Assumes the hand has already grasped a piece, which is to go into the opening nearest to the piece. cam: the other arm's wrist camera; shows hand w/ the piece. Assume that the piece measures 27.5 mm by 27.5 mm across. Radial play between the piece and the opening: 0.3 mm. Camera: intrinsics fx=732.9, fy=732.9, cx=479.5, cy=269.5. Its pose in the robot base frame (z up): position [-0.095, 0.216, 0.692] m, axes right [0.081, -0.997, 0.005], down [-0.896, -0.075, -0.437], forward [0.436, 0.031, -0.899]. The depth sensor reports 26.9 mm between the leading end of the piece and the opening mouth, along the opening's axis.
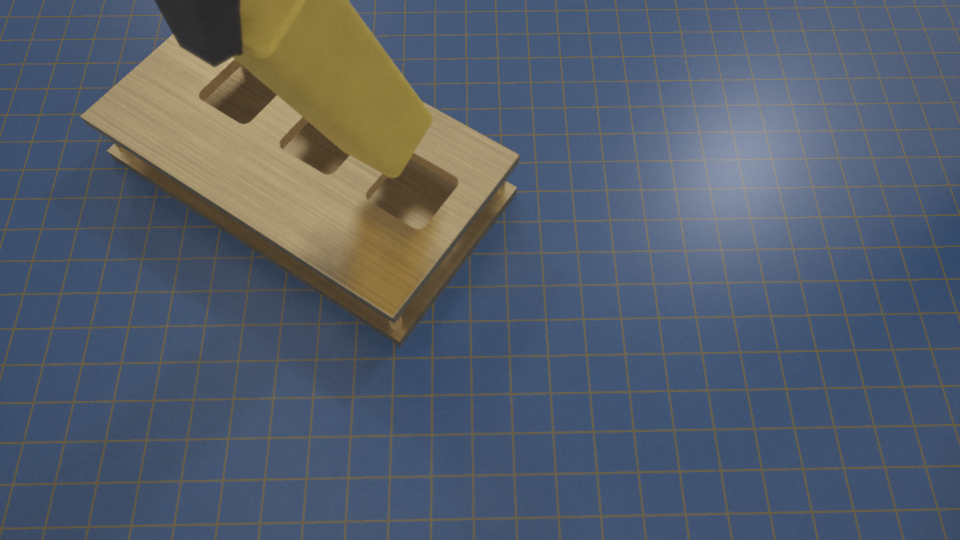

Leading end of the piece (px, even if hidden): (386, 133)
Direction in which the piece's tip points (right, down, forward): [0.22, 0.19, 0.96]
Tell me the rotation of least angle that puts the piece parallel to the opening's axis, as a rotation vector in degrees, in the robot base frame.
[12, 16, 0]
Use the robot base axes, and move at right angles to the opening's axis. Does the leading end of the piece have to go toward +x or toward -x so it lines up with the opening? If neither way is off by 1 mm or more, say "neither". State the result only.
-x
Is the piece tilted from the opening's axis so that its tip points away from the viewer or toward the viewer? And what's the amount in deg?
12 degrees away
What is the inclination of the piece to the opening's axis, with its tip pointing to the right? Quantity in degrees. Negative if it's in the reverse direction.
15
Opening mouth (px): (412, 188)
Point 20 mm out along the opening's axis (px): (408, 159)
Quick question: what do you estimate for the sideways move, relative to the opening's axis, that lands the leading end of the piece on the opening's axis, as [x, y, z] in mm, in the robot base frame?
[-6.0, -8.0, 0.0]
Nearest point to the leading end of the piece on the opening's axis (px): (406, 148)
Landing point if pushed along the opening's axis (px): (394, 174)
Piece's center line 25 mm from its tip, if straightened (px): (378, 87)
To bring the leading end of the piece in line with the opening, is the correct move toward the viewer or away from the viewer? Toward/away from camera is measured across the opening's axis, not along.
Toward
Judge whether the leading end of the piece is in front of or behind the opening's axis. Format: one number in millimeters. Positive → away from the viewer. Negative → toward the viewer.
7.9
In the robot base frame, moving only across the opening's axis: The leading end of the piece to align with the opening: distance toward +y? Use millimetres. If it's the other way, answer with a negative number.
-8.0
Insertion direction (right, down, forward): [0.00, 0.44, 0.90]
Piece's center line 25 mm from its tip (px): (360, 105)
